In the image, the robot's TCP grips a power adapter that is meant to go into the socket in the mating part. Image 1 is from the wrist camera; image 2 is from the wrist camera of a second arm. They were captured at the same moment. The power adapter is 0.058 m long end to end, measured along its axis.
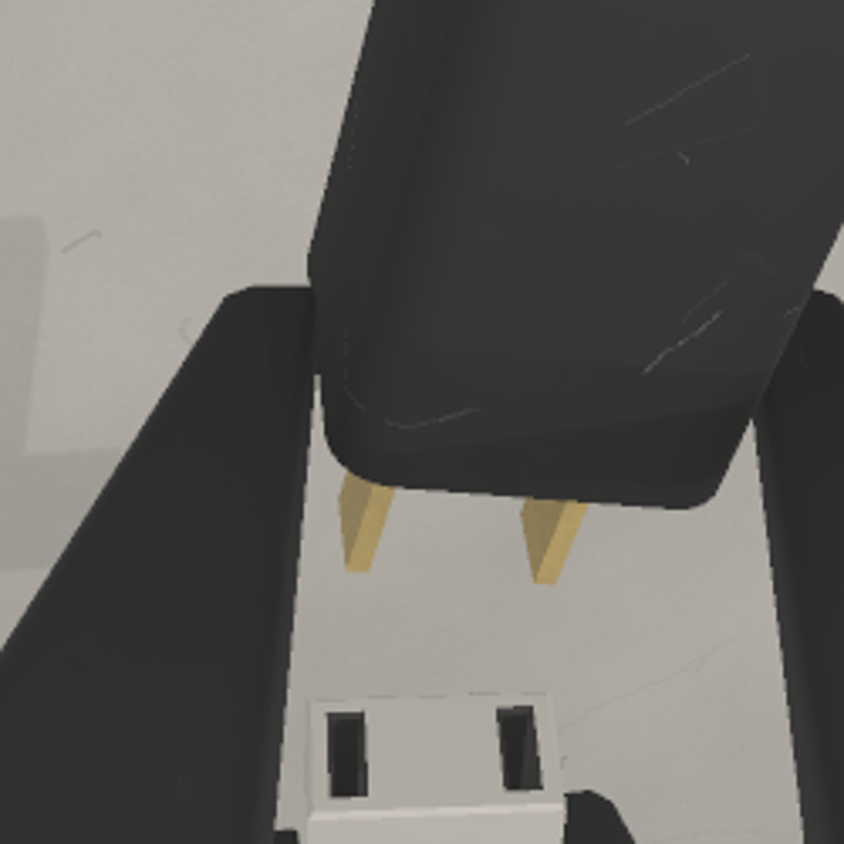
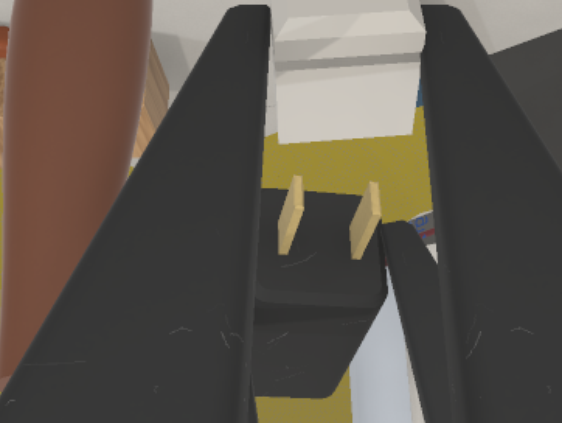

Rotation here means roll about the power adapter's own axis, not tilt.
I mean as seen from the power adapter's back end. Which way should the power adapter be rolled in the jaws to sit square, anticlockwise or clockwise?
Clockwise
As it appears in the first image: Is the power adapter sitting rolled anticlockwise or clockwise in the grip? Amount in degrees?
Anticlockwise, 8 degrees
